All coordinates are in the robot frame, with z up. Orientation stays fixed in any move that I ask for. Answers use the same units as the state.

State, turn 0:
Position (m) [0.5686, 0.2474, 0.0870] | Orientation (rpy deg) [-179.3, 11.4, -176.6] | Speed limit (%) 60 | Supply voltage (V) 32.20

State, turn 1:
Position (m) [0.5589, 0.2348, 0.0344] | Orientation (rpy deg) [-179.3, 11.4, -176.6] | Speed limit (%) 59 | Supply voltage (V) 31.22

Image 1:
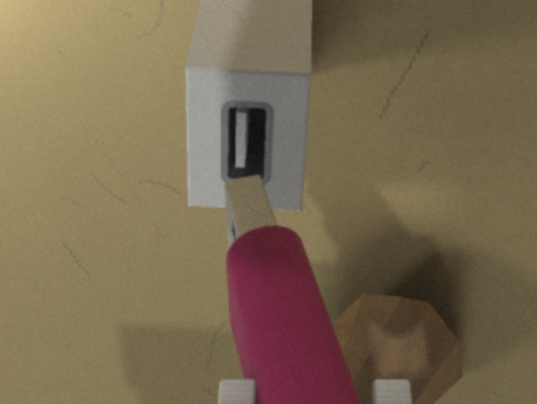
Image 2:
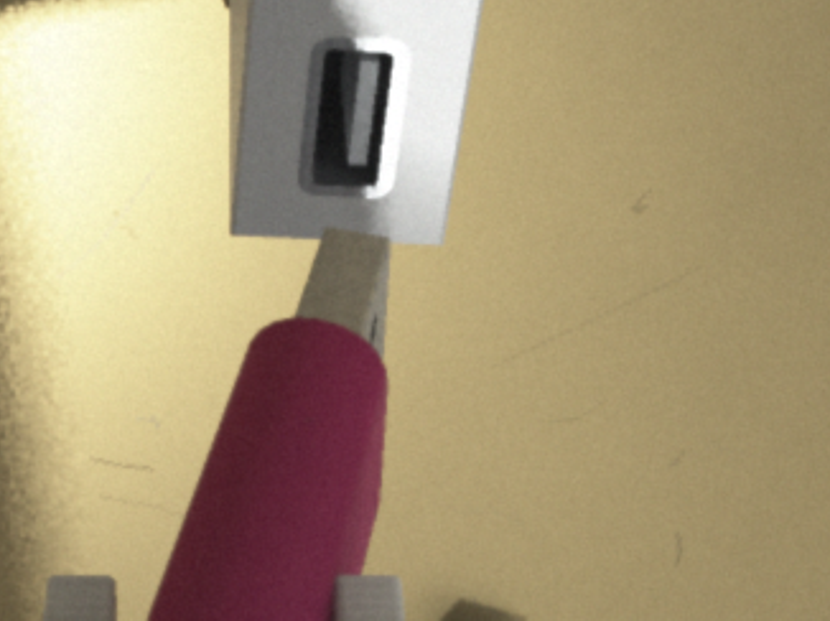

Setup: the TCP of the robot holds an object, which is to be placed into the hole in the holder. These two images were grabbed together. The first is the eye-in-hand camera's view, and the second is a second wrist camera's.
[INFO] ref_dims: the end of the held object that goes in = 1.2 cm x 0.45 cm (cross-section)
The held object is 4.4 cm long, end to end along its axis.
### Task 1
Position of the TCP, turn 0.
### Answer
[0.5686, 0.2474, 0.0870]
